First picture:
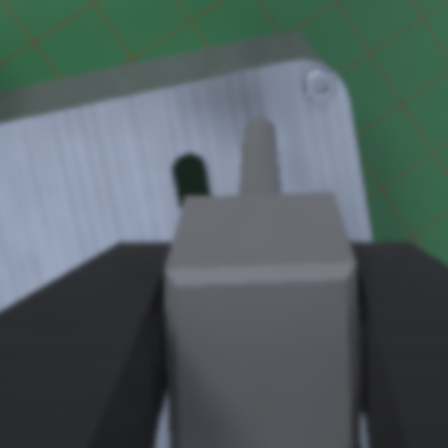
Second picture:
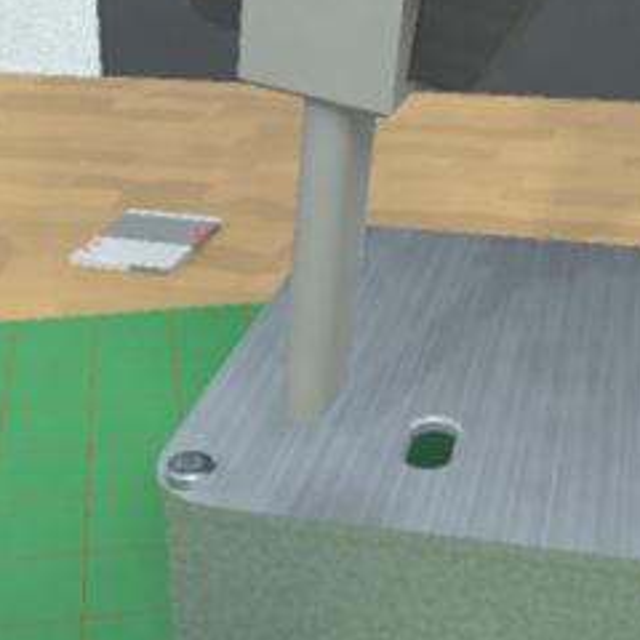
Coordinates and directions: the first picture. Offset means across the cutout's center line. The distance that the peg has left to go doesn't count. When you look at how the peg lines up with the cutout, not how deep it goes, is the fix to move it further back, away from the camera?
Yes

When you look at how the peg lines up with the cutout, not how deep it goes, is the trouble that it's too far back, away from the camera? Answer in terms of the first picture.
No

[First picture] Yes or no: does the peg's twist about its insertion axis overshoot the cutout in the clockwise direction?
Yes

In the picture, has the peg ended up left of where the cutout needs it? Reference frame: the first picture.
No

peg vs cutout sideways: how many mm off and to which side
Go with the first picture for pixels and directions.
13 mm, right

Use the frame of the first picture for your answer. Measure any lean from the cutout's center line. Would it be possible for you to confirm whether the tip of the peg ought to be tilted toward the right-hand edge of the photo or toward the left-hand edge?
It ought to be tilted toward the left-hand edge.

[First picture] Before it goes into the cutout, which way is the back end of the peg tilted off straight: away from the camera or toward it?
The back end is tilted 8.5° toward the camera.

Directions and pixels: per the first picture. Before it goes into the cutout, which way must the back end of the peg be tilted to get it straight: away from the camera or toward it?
The back end must be tilted 8.5° away from the camera.
